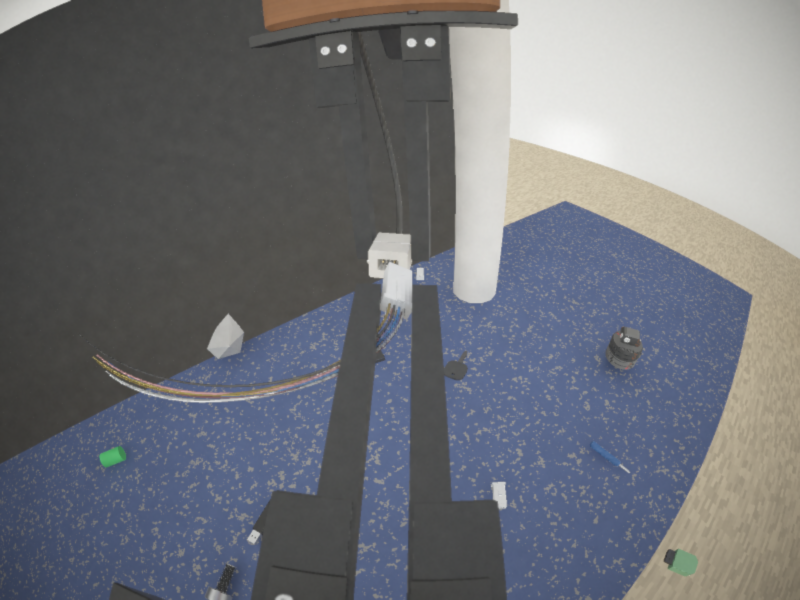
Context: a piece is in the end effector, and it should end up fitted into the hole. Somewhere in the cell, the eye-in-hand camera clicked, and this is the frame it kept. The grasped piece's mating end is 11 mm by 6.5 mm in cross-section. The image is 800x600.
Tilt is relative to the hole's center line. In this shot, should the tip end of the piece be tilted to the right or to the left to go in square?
It should be tilted to the right.
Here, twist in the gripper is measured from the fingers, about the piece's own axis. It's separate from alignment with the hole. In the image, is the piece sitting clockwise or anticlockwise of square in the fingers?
clockwise
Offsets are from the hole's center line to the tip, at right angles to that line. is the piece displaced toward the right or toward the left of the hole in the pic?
toward the right
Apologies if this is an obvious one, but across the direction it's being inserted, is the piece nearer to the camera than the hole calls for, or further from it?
nearer
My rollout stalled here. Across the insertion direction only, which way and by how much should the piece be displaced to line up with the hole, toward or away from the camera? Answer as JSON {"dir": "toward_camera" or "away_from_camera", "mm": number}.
{"dir": "away_from_camera", "mm": 14.6}
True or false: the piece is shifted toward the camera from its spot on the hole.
True
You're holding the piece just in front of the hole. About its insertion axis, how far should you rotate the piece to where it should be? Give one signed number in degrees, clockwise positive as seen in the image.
-24°
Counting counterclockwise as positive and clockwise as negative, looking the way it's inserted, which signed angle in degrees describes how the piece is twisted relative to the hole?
-24°
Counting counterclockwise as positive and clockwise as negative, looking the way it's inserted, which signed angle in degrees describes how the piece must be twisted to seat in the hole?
24°
